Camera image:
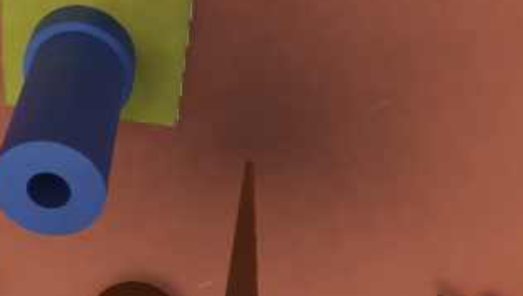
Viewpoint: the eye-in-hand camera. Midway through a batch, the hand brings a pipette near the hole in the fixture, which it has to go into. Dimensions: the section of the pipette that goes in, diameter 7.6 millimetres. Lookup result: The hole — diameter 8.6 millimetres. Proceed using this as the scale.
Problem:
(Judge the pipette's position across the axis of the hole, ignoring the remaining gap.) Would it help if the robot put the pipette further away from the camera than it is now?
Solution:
Yes
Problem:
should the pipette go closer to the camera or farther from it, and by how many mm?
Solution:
farther from the camera, 19 mm
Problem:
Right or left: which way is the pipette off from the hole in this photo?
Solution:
It's off to the right.
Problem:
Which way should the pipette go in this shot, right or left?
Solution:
It should go left.
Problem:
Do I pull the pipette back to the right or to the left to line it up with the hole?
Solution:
left
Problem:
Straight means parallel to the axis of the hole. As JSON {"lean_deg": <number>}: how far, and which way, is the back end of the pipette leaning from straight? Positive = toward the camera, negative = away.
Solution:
{"lean_deg": -14.7}
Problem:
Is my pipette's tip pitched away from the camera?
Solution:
No.
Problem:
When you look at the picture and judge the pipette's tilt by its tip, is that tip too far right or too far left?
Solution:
The tip is too far right.
